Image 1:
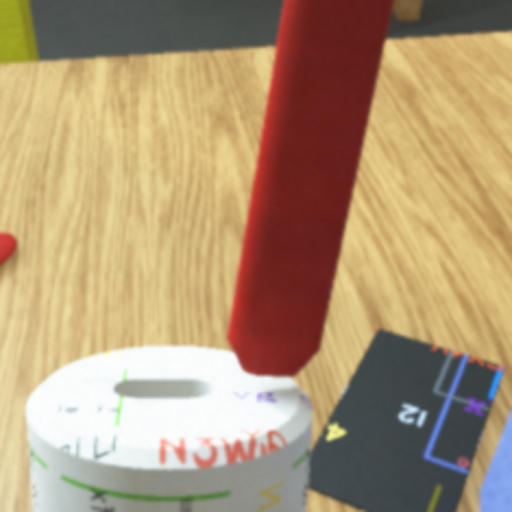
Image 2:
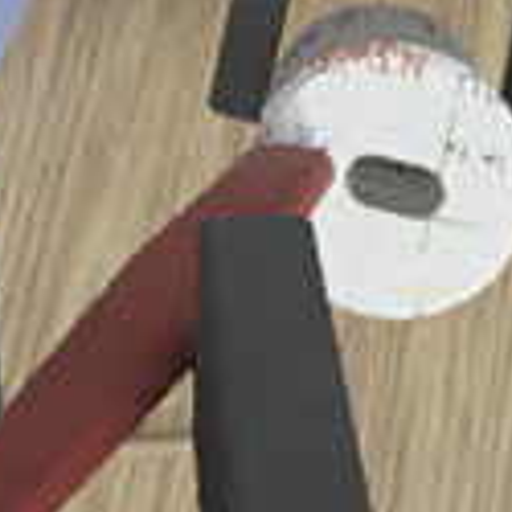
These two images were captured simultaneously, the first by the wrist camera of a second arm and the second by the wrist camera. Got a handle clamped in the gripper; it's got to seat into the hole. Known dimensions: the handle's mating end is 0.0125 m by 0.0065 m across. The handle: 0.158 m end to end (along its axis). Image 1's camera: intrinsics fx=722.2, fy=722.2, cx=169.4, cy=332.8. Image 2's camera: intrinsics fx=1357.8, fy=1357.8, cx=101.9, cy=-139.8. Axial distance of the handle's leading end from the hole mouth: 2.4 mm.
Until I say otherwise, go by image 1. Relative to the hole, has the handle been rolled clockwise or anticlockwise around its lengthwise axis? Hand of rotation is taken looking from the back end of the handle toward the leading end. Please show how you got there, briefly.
Across its leading end, its midline runs from [241, 370] to [294, 373]
Matched to the hole, that would run from [239, 368] to [296, 375]
So it's rolled about 13° anticlockwise
So: anticlockwise

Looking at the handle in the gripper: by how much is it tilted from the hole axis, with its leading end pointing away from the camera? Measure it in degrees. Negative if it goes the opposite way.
-1

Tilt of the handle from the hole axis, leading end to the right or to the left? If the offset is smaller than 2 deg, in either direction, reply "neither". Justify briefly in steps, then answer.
Leading end at [268, 371]
30 mm back along its center line: [313, 134]
If it were straight, that would be at [279, 132]
The difference has a component of 35.3 px to the right
At about 8.61 px/mm, that's 35.3 / 8.61 = 4.1 mm
Its back end leans asin(4.1 / 30) = 8° that way, so its leading end points to the left
So: left

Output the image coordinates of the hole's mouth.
[163, 388]

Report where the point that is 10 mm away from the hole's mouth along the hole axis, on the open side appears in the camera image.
[163, 314]

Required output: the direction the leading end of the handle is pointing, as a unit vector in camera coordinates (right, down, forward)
[-0.14, 0.94, 0.30]

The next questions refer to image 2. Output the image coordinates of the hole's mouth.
[394, 186]

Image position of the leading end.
[293, 162]

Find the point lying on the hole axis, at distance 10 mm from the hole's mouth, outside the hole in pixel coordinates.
[398, 205]

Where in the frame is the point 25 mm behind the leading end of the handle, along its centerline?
[257, 203]

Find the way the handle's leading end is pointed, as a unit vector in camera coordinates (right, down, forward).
[0.30, 0.02, 0.95]

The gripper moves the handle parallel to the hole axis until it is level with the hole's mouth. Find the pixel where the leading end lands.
[294, 158]

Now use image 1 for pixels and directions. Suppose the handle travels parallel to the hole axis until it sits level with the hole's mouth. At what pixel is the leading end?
[267, 388]
